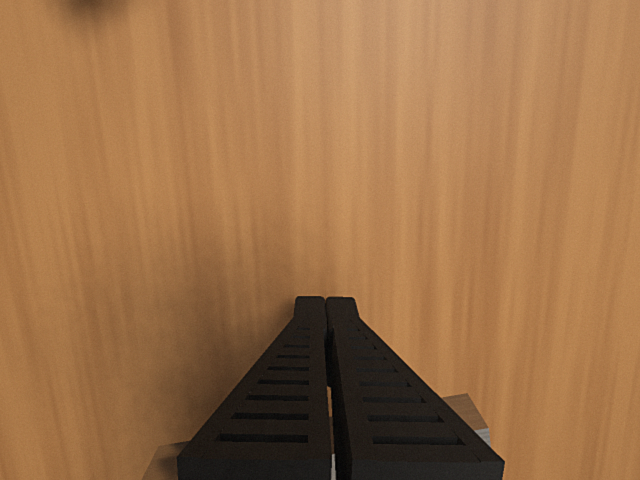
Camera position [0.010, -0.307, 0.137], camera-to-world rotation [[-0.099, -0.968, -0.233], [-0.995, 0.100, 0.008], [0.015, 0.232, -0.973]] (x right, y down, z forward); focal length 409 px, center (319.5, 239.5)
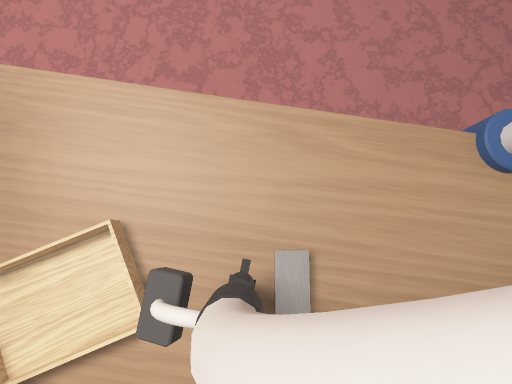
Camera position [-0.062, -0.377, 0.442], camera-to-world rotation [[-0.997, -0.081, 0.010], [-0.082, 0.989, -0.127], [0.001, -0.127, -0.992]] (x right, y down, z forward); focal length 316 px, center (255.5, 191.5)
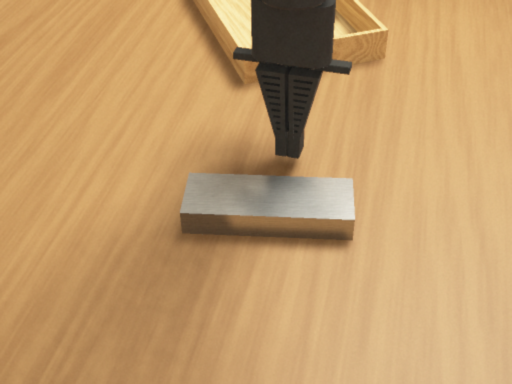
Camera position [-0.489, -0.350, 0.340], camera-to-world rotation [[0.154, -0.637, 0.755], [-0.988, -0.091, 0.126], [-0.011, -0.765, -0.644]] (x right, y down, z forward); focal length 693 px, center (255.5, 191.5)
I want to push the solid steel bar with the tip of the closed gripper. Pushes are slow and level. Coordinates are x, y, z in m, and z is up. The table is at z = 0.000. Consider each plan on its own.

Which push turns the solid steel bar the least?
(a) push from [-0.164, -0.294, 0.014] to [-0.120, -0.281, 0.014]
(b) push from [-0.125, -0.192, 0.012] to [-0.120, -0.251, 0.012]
(b)
